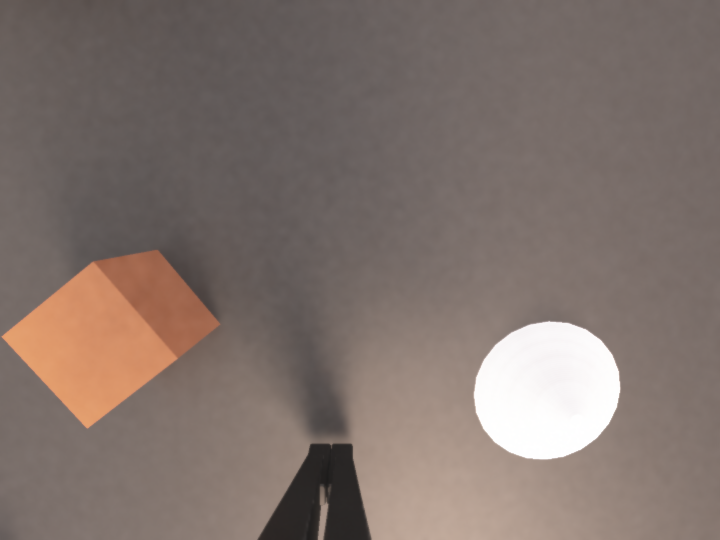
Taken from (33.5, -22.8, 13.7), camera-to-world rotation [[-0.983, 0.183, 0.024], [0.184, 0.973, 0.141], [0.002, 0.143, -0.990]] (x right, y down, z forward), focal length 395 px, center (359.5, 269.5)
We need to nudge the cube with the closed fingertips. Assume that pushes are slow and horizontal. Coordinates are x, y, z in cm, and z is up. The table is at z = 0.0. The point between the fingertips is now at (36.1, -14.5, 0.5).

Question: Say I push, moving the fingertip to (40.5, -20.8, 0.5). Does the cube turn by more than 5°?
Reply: Yes.

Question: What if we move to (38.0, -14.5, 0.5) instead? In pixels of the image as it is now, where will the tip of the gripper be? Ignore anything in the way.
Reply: (281, 460)

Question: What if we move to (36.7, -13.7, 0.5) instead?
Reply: (319, 474)
